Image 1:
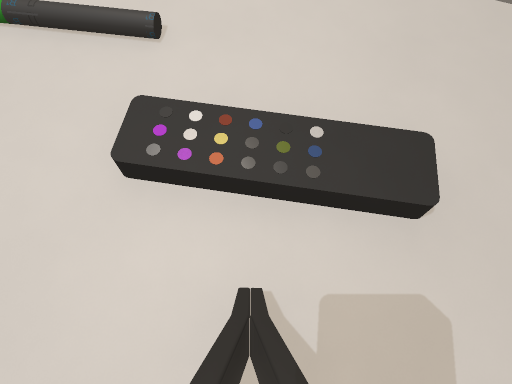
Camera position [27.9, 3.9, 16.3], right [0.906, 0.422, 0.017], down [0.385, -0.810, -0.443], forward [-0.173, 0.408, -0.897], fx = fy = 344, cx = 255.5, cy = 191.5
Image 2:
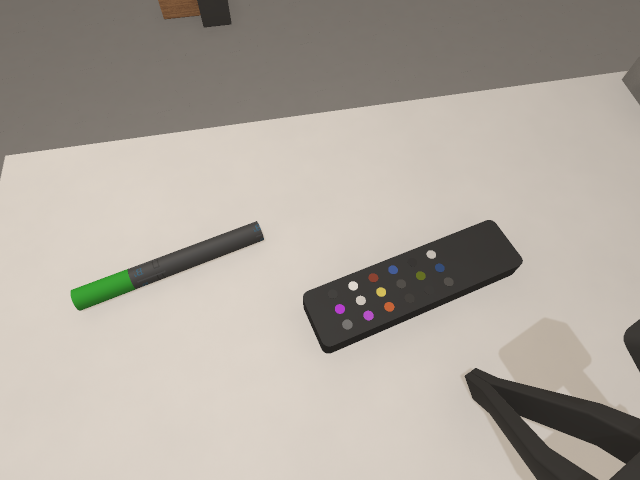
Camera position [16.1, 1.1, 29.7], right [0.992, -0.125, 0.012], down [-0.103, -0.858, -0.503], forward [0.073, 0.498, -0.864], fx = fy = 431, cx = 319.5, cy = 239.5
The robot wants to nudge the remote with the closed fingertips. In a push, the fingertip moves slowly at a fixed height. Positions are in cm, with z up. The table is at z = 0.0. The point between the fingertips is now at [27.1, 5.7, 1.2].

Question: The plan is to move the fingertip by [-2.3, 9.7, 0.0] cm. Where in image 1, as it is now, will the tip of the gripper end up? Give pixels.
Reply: [288, 121]

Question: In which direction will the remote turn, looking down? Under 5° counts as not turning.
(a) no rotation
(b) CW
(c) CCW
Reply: c
